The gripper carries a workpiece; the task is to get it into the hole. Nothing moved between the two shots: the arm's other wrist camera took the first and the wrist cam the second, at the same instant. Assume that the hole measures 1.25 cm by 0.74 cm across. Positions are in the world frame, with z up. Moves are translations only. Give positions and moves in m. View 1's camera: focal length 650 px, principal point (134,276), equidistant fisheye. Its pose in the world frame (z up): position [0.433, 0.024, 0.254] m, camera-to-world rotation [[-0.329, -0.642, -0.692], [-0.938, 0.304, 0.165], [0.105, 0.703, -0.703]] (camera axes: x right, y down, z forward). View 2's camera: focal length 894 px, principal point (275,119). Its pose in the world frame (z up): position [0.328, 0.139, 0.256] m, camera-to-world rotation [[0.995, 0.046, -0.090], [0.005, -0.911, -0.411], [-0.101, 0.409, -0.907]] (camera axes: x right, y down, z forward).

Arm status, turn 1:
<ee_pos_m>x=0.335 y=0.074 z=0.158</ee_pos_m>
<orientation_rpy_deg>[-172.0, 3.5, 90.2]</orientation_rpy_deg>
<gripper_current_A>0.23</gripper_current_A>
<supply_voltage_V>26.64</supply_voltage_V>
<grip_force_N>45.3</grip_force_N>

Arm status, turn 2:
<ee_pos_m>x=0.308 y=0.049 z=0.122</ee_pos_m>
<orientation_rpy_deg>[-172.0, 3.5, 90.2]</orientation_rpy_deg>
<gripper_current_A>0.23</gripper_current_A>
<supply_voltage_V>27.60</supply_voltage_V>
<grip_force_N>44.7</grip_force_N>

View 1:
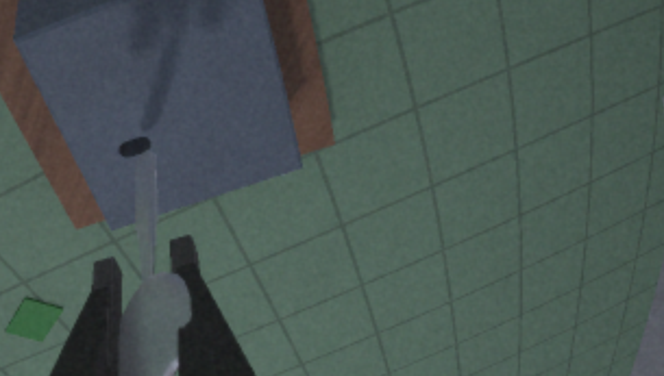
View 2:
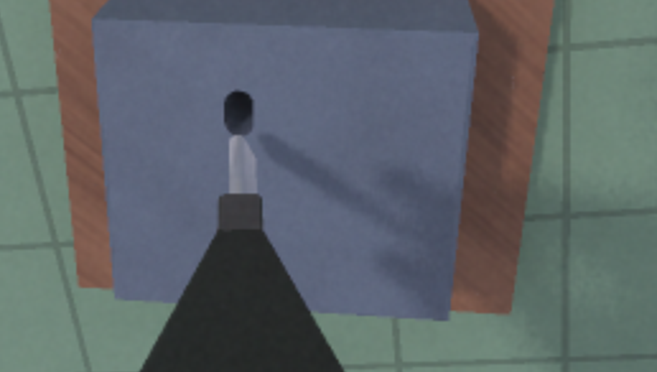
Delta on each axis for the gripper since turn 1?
x=-0.027 y=-0.025 z=-0.036

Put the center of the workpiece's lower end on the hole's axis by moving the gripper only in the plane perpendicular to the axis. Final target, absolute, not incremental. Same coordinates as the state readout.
x=0.306 y=0.052 z=0.122

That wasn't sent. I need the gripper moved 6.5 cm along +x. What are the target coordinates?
x=0.373 y=0.049 z=0.122
